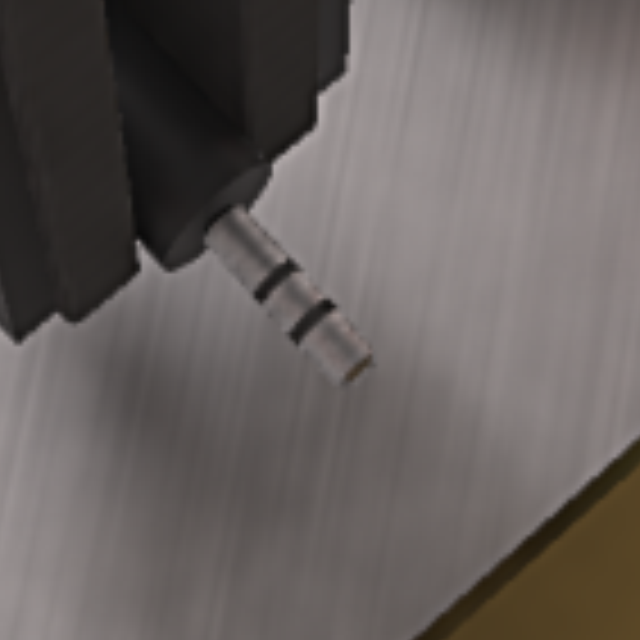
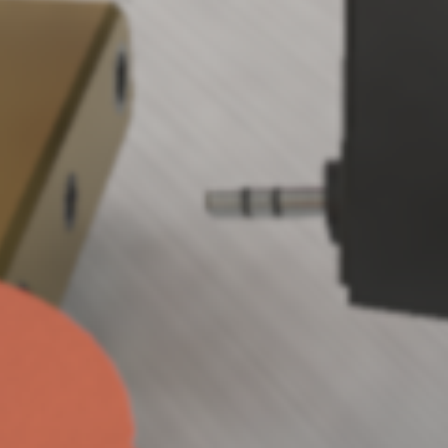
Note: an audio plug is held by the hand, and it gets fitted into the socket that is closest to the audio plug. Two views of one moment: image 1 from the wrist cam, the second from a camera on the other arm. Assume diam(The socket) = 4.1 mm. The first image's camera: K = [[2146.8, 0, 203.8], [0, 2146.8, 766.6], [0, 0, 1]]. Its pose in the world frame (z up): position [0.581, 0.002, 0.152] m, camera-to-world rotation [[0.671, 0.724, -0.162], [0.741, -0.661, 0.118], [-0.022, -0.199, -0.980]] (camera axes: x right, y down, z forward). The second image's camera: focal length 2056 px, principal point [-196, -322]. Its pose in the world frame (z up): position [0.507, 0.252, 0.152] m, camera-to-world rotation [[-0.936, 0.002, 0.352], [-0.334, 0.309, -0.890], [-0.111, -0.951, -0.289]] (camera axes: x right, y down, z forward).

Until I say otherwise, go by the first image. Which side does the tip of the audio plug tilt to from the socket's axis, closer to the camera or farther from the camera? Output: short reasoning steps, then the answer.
Tip at [362, 375]
20 mm back along its center line: [156, 152]
If it were straight, that would be at [156, 166]
The difference has a component of 11.6 px closer to the camera
At about 5.69 px/mm, that's 11.6 / 5.69 = 2.0 mm
Its tail end leans asin(2.0 / 20) = 6° that way, so its tip points farther from the camera
Final answer: farther
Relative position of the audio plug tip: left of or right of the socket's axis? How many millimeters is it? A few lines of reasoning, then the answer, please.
Tip at [362, 375], socket at [542, 547]
Gap along the axis ≈ 16.1 mm
Pushed straight in, it lands at [535, 551]
Its miss has a component of 8.5 px left
Scale that way ≈ 15.89 px/mm
Offset = 8.5 / 15.89 = 0.5 mm
Final answer: left, 0.5 mm
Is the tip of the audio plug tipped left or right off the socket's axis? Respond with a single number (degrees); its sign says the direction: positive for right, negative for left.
-2
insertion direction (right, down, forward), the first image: [0.67, 0.72, -0.16]
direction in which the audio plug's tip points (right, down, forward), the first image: [0.67, 0.74, -0.06]
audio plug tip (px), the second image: [207, 202]
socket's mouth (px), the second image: [70, 201]
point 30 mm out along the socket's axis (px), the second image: [329, 224]
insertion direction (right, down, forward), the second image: [-0.94, 0.00, 0.35]
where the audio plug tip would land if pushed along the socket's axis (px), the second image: [71, 190]
